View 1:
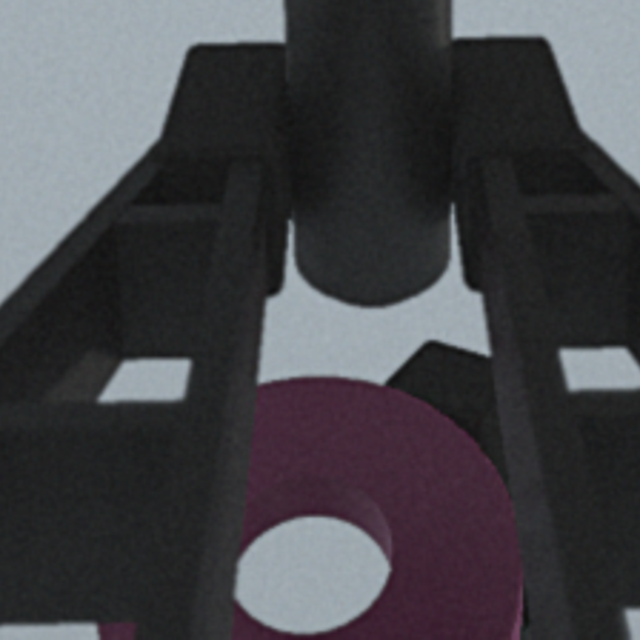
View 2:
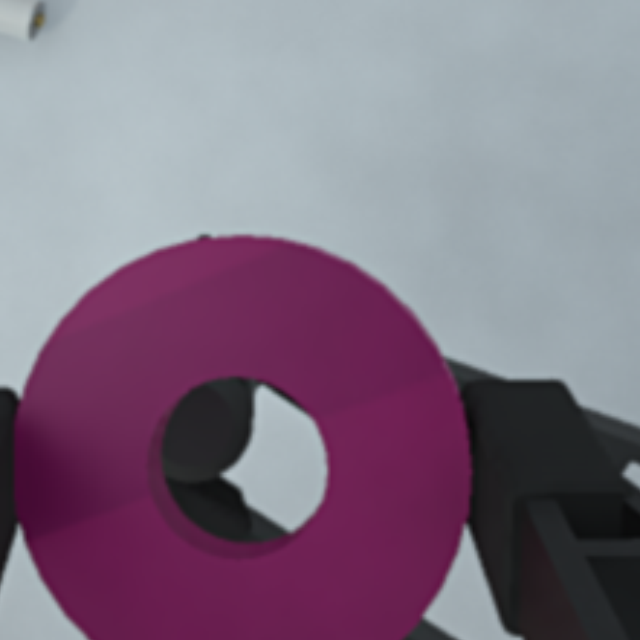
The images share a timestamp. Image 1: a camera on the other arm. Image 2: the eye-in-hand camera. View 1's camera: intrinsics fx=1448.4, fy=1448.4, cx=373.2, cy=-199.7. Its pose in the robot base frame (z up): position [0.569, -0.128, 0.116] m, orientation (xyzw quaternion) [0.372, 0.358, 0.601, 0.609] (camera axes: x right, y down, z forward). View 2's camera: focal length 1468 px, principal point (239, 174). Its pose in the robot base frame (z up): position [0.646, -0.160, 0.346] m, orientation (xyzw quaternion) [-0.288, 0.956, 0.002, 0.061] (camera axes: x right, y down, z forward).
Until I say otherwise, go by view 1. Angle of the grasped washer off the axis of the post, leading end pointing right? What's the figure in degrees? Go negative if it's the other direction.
-1

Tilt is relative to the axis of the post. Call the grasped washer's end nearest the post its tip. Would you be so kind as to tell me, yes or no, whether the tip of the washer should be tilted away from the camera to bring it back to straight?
Yes

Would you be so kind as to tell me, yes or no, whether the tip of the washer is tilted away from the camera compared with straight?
No

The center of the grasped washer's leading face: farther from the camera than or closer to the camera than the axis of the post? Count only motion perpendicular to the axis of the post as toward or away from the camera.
closer

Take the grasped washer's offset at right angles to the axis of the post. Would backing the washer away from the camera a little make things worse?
No

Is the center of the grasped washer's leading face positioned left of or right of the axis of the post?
left

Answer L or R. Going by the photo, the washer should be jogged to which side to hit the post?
R

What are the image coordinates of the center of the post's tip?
(372, 272)

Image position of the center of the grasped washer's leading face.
(308, 550)

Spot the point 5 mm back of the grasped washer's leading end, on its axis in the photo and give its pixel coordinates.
(311, 587)

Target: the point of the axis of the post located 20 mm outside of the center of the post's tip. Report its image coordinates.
(375, 467)

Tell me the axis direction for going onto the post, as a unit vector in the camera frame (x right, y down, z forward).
[-0.01, -0.93, -0.36]

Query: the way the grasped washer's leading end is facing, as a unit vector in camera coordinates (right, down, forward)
[-0.02, -0.88, -0.48]

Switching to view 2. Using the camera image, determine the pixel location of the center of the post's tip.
(190, 424)

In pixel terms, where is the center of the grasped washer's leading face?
(246, 456)

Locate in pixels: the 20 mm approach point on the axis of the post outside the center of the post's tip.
(177, 473)

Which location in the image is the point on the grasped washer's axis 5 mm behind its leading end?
(237, 466)

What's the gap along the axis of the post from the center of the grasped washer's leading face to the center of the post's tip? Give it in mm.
25.6 mm

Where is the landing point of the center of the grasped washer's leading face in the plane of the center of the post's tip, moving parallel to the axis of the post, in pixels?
(250, 396)

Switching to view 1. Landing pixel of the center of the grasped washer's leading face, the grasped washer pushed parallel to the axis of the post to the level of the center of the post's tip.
(298, 301)

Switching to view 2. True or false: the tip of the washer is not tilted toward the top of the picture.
True

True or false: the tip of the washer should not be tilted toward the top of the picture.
False
